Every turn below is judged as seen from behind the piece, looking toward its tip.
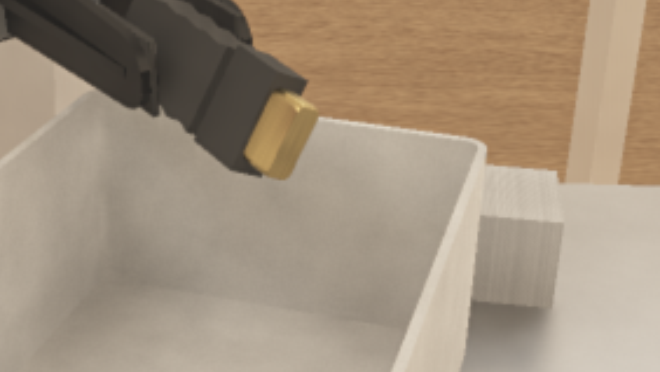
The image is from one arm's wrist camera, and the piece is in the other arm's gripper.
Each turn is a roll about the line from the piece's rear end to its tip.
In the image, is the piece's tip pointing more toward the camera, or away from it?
Toward
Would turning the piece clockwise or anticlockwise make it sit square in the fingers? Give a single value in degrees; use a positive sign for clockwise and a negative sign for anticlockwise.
30.7
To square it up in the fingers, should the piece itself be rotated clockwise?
Yes
